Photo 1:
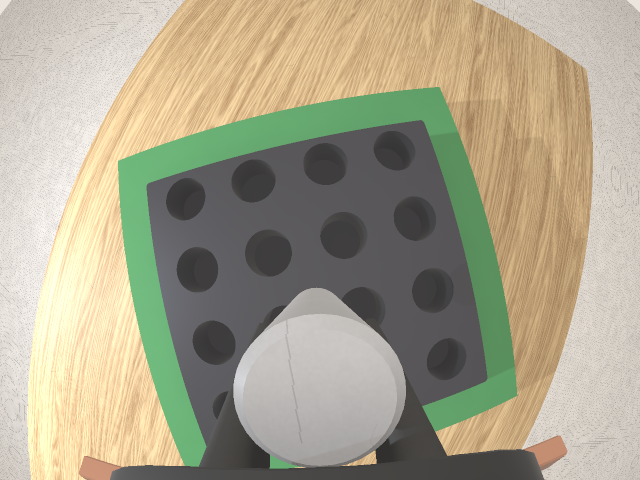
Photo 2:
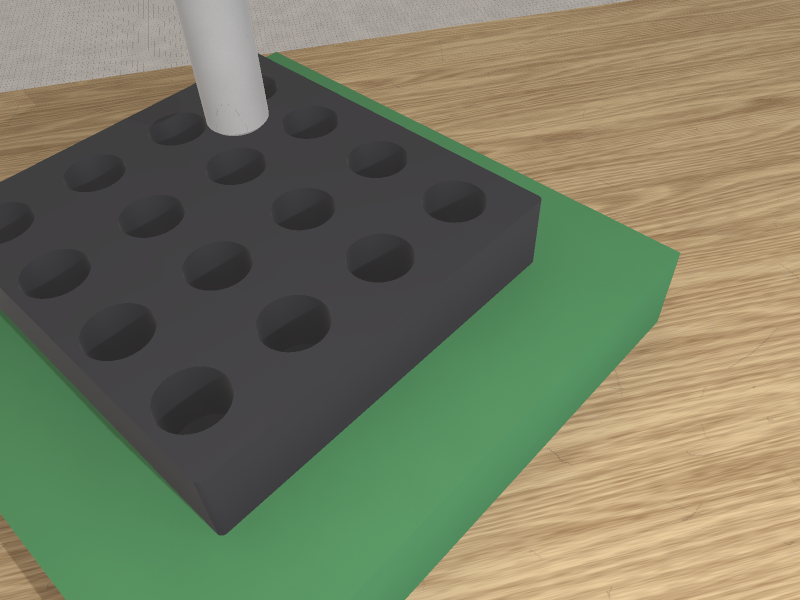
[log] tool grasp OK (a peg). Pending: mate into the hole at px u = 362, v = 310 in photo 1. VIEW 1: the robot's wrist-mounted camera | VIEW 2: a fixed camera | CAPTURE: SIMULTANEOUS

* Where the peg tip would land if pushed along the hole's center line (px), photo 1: [316, 306]
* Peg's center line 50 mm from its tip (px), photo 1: [317, 331]
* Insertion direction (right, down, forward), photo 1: [-0.02, 0.12, 0.99]
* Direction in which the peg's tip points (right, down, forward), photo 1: [-0.02, 0.12, 0.99]
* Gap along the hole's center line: 45 mm
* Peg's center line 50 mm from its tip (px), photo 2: [213, 11]
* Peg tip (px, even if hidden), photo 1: [316, 314]
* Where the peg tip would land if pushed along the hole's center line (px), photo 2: [256, 199]
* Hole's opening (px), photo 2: [236, 165]
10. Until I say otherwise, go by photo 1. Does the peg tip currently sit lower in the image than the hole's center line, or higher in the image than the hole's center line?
Higher
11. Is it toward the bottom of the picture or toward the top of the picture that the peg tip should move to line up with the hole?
Down
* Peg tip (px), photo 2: [238, 120]
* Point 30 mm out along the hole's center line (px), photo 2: [223, 115]
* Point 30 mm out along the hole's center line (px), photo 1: [370, 316]
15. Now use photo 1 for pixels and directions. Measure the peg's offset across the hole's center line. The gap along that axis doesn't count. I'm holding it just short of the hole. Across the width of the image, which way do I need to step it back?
To the right.
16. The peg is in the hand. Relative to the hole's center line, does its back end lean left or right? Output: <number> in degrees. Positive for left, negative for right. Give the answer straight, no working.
0.0
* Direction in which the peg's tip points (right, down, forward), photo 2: [0.03, 0.68, 0.73]
